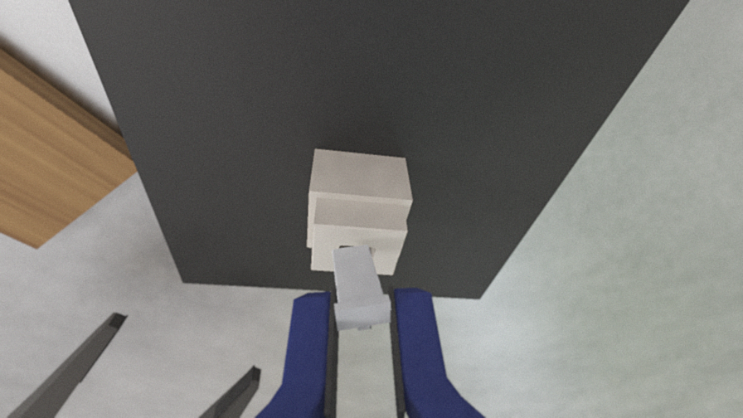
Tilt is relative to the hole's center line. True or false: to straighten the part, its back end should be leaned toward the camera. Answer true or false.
false

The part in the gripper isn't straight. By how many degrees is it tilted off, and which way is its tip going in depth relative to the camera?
19°, tip away from the camera

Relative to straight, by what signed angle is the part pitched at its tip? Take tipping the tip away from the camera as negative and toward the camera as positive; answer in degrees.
-19°

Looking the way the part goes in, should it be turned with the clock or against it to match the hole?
With it

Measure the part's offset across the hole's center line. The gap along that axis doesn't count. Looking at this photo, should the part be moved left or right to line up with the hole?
It should be moved right.

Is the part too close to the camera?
Yes.

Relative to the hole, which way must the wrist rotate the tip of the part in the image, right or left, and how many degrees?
Right, 7 degrees

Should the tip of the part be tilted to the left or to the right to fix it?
The tip should be tilted to the right.

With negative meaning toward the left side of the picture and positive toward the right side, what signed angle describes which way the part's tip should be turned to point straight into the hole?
+7°
